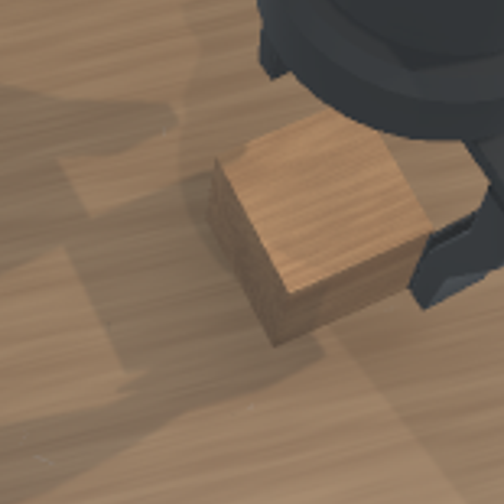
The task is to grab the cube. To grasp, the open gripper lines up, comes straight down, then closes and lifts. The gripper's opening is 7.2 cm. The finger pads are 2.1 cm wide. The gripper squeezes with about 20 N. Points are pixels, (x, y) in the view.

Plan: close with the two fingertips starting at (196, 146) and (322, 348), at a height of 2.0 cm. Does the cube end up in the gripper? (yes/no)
yes
